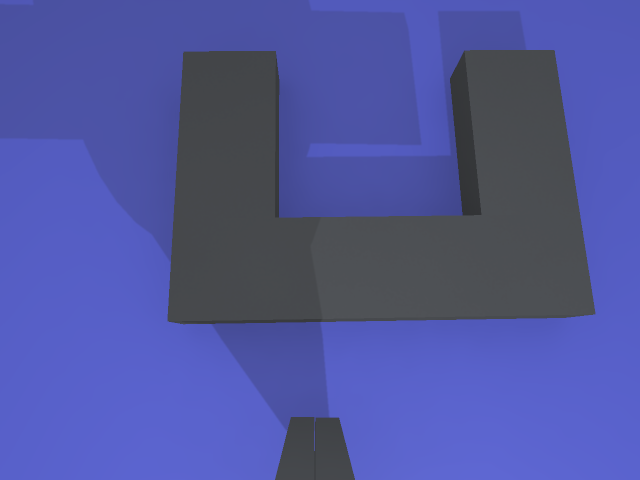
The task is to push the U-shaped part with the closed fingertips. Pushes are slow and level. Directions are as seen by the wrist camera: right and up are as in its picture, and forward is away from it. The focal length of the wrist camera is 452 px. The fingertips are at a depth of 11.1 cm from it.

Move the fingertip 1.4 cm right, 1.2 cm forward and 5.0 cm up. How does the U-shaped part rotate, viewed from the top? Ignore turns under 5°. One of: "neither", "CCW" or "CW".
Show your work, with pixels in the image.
The push goes from [314, 438] to [367, 233].
In the image, it goes mostly up.
The center of mass is at [374, 206].
The push's line passes through the center of mass.
Pushing up, through the center of mass, slides it with almost no turn.
Answer: neither
